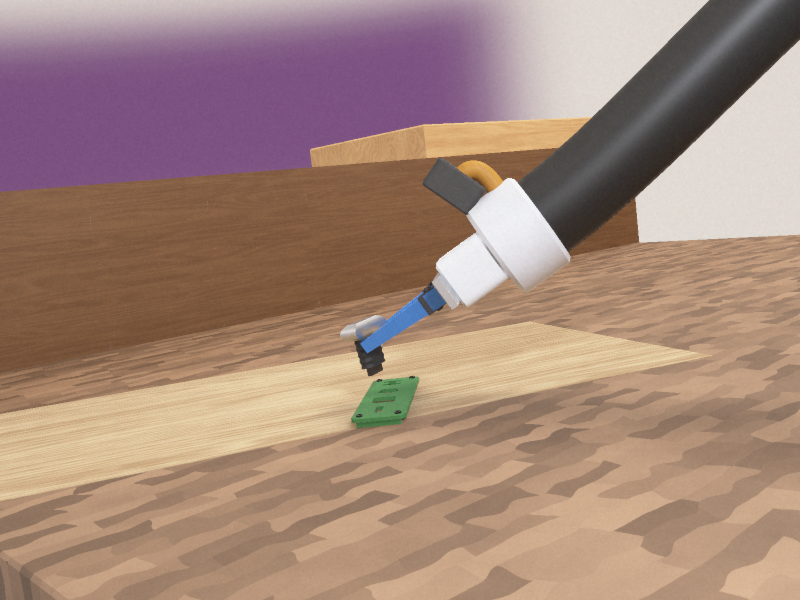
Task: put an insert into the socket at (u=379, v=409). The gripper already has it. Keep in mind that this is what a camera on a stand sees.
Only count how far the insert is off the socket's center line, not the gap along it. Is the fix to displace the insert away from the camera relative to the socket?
No

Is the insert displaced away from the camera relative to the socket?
Yes

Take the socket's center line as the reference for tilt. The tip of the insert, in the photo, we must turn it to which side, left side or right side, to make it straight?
left

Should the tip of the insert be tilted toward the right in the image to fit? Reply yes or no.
no

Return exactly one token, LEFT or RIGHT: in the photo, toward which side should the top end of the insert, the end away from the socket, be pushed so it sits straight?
RIGHT
